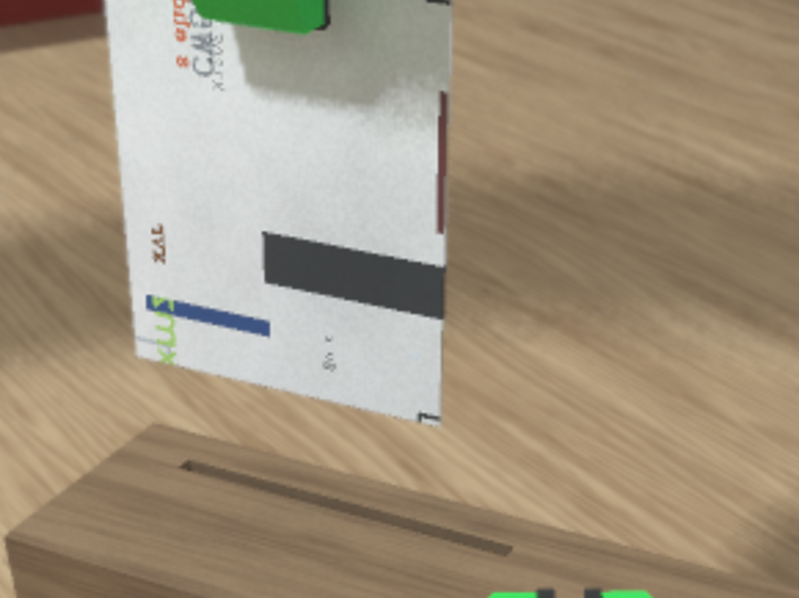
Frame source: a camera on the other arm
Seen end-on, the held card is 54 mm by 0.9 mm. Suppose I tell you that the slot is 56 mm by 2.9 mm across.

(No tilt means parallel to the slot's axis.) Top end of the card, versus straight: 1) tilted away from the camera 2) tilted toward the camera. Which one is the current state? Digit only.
1

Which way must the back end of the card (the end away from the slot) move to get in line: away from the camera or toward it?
Toward it

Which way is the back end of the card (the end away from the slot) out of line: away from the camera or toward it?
Away from the camera

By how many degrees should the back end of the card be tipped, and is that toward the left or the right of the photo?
2.0°, toward the left.

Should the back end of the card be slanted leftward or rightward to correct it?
It should be slanted leftward.

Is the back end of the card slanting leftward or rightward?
It slants rightward.

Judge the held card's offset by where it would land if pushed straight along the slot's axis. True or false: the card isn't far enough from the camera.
False

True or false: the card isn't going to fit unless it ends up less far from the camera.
True

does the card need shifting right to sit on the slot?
yes

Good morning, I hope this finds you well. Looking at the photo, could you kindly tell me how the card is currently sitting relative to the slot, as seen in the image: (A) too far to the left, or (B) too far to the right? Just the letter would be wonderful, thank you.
A
